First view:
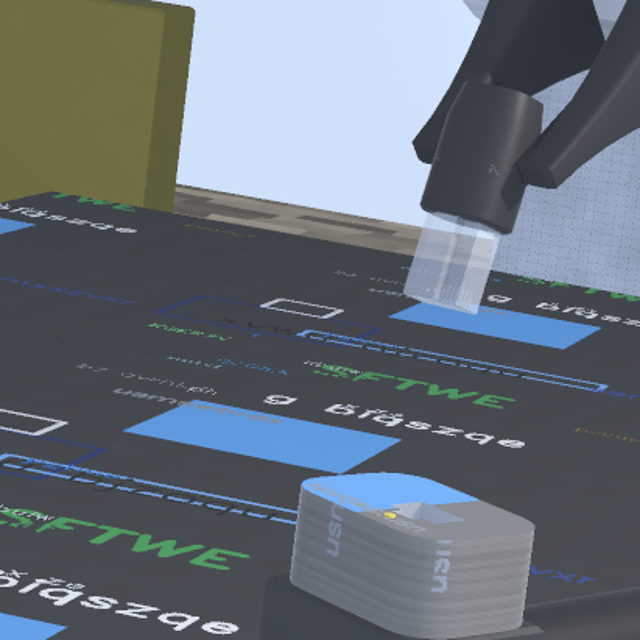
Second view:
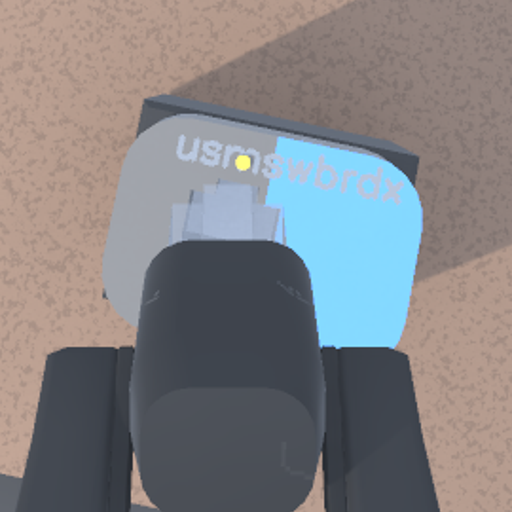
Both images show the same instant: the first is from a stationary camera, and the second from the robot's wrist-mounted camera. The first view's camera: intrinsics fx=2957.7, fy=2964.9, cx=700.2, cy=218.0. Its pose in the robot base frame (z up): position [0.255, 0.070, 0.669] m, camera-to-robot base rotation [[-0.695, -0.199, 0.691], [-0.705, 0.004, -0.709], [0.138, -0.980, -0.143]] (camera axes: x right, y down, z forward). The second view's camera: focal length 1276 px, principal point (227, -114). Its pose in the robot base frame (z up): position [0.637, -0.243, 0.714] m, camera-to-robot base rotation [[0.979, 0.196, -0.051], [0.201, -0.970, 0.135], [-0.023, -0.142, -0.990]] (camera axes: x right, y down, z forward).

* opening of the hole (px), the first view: (428, 512)
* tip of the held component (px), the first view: (439, 304)
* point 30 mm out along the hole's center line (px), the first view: (449, 346)
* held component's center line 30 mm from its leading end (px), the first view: (490, 139)
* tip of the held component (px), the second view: (227, 232)
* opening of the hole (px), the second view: (230, 226)
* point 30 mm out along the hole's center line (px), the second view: (224, 259)
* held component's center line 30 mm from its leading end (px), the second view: (227, 391)
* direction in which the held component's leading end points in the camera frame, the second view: [0.00, -0.17, 0.99]
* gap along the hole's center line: 37.6 mm
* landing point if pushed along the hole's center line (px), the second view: (233, 197)
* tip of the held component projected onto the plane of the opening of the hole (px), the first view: (412, 514)

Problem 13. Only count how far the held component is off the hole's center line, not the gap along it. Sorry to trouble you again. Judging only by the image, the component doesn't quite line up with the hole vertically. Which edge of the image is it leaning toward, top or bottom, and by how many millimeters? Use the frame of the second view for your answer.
Top, 3.9 mm

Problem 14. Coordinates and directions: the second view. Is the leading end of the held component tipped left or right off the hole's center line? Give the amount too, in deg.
left, 1°

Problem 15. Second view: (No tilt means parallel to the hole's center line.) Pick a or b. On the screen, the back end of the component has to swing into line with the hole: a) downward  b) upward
b

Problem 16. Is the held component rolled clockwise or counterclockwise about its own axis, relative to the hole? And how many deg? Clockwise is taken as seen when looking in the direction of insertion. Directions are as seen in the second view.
counterclockwise, 11°

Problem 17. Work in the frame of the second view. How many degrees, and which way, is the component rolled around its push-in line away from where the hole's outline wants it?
11° counterclockwise.

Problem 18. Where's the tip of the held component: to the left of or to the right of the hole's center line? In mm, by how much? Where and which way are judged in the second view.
right, 0.5 mm
